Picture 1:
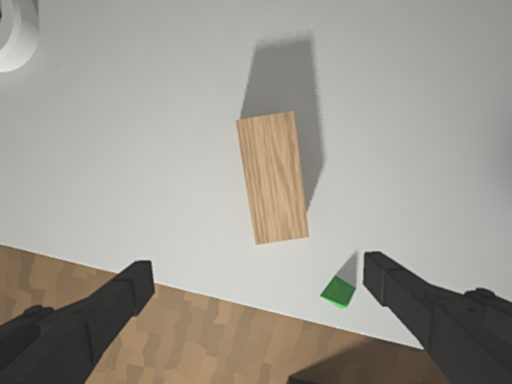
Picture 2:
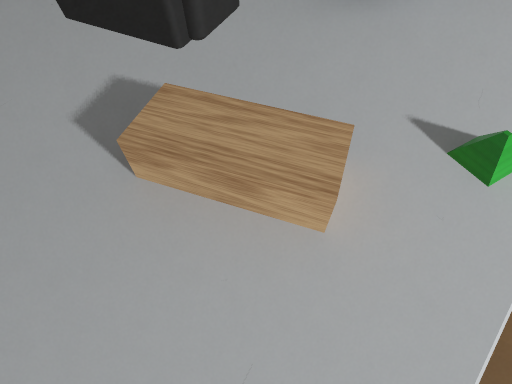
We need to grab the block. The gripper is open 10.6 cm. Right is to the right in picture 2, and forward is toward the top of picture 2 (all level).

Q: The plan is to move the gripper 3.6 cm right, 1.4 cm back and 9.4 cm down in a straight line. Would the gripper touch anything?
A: No.
